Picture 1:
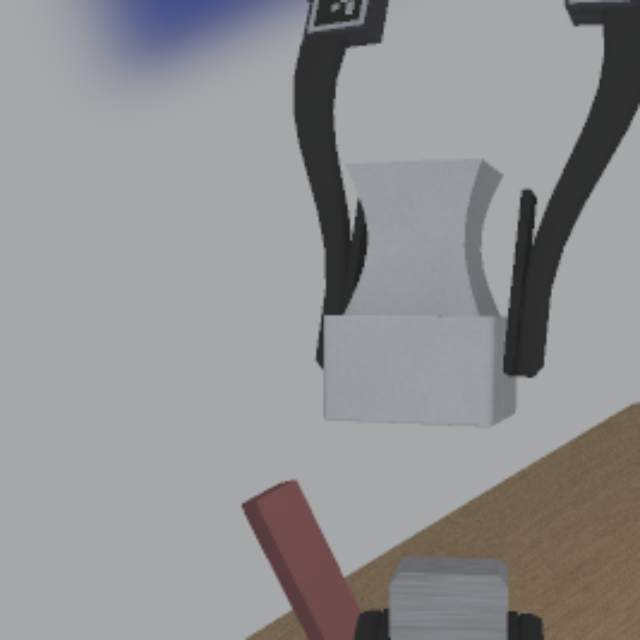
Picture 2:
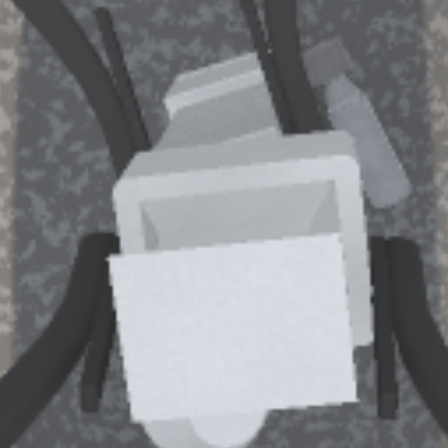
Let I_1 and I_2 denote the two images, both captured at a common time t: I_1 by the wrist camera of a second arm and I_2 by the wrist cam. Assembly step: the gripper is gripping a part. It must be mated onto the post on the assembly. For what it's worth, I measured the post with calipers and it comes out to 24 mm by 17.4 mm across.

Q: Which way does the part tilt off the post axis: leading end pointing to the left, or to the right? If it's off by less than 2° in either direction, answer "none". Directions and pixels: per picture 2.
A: none

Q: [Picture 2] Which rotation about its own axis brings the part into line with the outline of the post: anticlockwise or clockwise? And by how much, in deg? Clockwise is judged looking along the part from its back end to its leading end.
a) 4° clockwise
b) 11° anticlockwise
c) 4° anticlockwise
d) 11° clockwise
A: b

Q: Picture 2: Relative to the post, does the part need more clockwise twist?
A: No.

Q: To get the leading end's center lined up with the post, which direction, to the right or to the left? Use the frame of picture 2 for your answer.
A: left

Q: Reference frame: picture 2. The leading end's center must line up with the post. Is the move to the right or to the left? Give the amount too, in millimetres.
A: left, 5.9 mm

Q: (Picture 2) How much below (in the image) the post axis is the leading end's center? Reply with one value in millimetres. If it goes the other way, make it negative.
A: -2.0

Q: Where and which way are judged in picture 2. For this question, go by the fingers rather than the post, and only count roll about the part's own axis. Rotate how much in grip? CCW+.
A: -7°

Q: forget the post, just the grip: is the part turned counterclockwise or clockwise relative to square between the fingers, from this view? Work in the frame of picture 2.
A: counterclockwise

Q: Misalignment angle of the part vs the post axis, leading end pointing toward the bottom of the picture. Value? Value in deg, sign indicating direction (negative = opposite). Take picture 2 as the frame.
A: 1
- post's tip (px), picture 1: (451, 565)
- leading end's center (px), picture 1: (423, 416)
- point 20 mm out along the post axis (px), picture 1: (453, 471)
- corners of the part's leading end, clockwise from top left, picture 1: (321, 420), (367, 407), (517, 413), (491, 427)
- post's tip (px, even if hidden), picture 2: (224, 194)
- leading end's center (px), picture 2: (251, 228)
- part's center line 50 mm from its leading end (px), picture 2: (234, 329)
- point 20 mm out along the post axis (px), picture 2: (217, 222)
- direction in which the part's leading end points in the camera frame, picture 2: [0.05, -0.21, 0.98]
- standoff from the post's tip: 31.2 mm
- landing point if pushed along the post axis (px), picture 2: (258, 183)
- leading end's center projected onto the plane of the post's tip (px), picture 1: (422, 564)

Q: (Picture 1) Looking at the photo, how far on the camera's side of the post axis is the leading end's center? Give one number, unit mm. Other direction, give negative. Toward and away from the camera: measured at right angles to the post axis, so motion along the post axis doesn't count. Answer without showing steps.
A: -0.3
